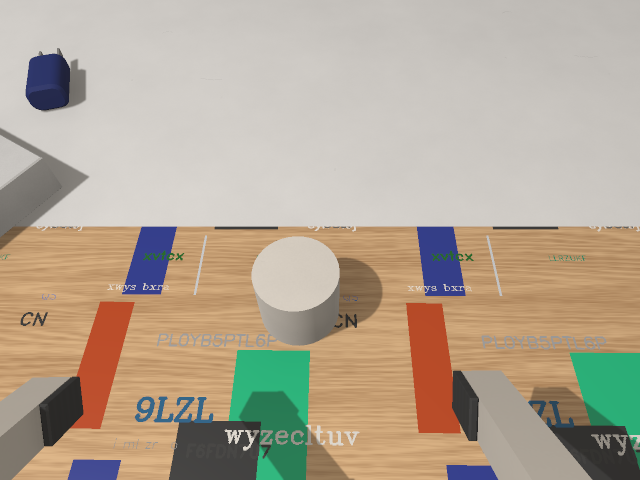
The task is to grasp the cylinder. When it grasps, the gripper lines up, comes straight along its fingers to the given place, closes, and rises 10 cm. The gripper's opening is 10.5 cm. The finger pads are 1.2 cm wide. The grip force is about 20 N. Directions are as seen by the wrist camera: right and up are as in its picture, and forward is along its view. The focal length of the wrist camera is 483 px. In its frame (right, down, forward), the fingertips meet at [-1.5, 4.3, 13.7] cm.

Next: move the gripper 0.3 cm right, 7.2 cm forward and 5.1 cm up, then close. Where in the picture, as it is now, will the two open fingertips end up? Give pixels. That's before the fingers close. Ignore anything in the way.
[171, 224] and [413, 219]

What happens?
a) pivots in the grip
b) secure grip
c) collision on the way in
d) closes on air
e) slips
d

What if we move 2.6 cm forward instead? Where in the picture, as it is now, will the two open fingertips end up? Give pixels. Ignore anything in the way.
[120, 368] and [430, 364]

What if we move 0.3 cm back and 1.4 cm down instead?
[77, 448] and [454, 443]
